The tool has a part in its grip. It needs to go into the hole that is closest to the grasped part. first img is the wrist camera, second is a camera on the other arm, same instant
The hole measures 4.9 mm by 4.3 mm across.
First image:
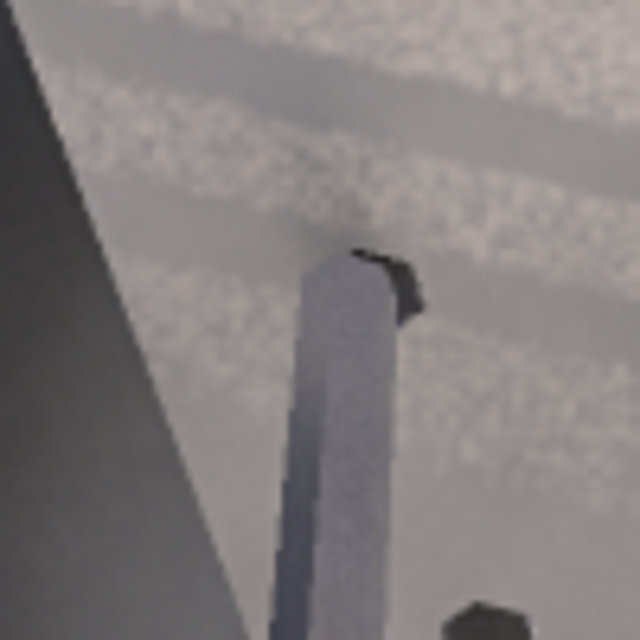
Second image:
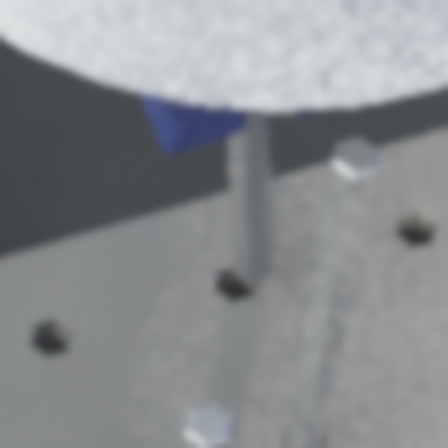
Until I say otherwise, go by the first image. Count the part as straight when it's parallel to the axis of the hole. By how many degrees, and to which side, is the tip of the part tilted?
4° to the right
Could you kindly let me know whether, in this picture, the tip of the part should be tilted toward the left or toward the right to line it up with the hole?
The tip should be tilted toward the left.
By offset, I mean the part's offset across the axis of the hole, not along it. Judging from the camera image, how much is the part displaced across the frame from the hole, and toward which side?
0.9 mm toward the left
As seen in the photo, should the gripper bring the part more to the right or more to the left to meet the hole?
It should bring it more to the right.
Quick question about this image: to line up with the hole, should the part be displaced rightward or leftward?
It should be displaced rightward.
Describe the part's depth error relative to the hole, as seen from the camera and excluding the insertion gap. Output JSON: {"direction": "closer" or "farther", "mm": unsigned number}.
{"direction": "closer", "mm": 1.8}
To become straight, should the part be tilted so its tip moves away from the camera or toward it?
It should be tilted so its tip moves away from the camera.
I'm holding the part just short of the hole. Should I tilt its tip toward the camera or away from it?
Away from the camera.
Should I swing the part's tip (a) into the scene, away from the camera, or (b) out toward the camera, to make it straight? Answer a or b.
a
